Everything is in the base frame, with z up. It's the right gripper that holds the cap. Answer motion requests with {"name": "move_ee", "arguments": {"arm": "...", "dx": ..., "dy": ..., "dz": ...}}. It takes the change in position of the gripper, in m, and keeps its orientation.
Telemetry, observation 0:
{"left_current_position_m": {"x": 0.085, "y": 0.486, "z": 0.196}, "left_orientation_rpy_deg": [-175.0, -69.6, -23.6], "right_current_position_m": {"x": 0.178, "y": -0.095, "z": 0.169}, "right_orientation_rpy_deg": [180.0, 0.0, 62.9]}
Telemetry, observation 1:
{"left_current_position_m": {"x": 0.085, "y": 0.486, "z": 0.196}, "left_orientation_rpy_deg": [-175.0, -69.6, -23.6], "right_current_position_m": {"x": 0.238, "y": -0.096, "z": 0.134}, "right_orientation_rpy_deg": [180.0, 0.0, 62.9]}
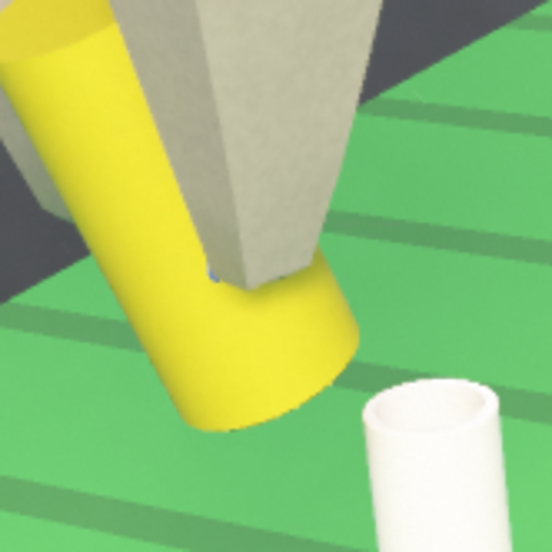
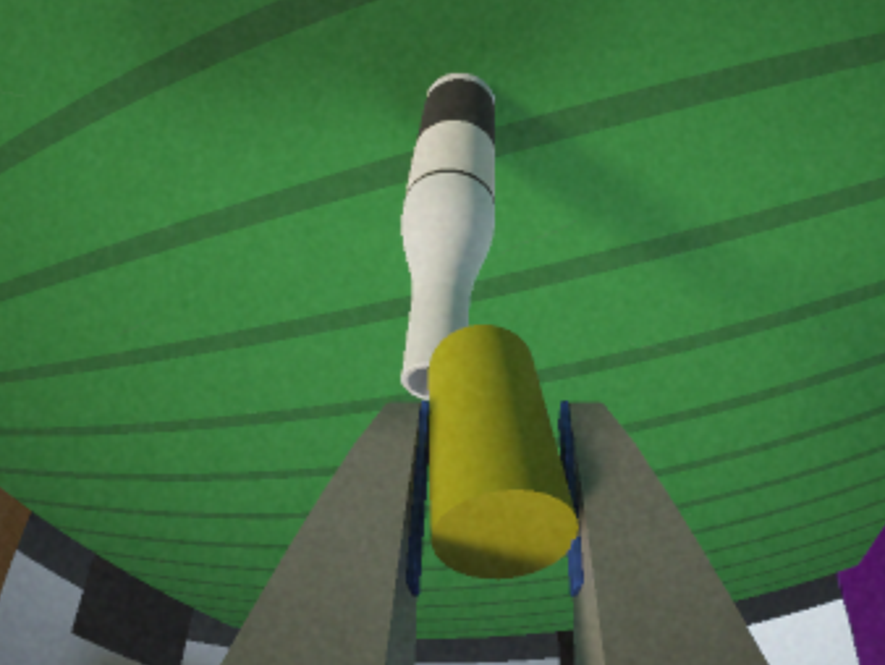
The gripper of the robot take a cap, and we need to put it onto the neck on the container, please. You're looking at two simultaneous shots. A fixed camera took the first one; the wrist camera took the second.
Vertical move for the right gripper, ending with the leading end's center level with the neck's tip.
{"name": "move_ee", "arguments": {"arm": "right", "dx": 0.000, "dy": 0.000, "dz": -0.004}}
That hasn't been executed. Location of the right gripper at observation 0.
{"x": 0.178, "y": -0.095, "z": 0.169}
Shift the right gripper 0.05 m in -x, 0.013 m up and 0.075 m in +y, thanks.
{"name": "move_ee", "arguments": {"arm": "right", "dx": -0.050, "dy": 0.075, "dz": 0.013}}
